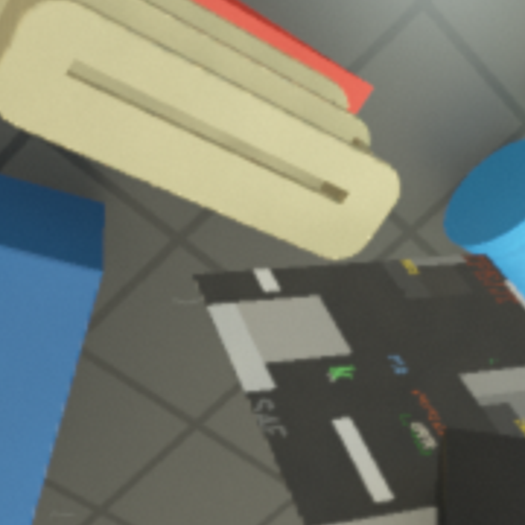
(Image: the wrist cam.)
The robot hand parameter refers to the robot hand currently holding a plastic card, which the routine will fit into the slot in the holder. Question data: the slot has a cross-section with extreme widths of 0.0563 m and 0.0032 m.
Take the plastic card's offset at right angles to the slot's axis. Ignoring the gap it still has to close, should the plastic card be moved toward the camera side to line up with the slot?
Yes

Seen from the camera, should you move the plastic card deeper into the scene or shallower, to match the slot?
Shallower

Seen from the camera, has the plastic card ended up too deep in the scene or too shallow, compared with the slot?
Too deep

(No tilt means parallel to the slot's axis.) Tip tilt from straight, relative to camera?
5° away from the camera.

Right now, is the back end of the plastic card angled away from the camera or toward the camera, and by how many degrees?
Toward the camera, 5 degrees

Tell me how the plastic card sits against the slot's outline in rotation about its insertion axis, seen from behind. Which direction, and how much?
Counterclockwise, 28 degrees

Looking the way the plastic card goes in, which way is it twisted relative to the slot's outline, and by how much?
Counterclockwise, 28°

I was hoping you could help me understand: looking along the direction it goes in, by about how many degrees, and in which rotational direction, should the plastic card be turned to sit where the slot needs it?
28° clockwise

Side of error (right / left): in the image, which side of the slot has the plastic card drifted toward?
Right

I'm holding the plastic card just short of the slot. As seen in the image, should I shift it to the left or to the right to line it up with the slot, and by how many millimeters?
To the left, 10.0 mm

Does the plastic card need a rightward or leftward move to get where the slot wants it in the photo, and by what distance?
Leftward, 10.0 mm

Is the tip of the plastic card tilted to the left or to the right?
The tip is tilted to the left.

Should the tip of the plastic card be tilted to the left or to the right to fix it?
The tip should be tilted to the right.

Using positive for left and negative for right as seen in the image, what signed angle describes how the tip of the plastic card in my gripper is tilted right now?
3°
